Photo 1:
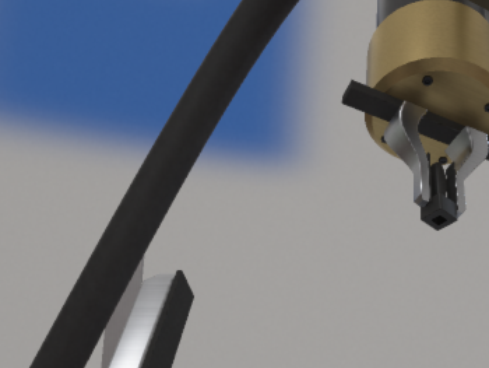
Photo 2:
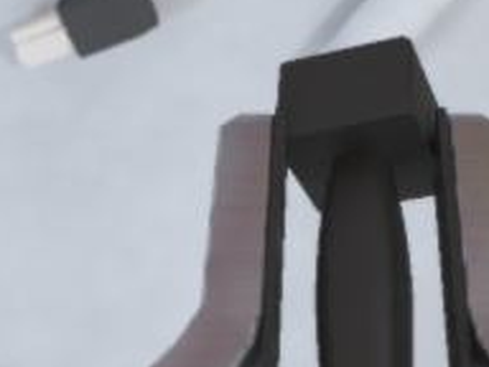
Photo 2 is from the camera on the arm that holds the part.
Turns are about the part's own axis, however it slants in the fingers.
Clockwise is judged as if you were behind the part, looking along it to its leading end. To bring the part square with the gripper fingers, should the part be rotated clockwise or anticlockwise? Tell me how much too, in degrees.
Clockwise, 19°
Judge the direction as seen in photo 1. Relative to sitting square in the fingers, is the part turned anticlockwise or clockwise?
Clockwise
